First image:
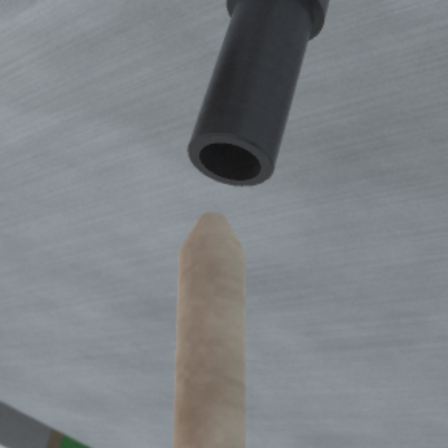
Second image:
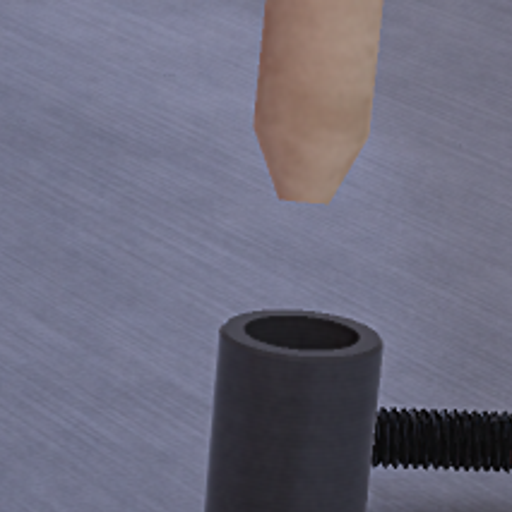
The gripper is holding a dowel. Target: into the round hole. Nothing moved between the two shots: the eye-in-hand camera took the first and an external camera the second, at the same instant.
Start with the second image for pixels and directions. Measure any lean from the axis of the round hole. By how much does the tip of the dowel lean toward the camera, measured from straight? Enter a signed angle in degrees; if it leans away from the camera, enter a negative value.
13°
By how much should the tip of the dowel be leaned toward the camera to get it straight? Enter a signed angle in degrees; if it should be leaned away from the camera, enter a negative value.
-13°
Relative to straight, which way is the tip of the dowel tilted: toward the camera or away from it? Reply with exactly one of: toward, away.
toward
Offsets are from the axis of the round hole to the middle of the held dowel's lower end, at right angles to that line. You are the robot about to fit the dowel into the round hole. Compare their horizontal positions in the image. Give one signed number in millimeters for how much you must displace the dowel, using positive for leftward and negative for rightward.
-1 mm
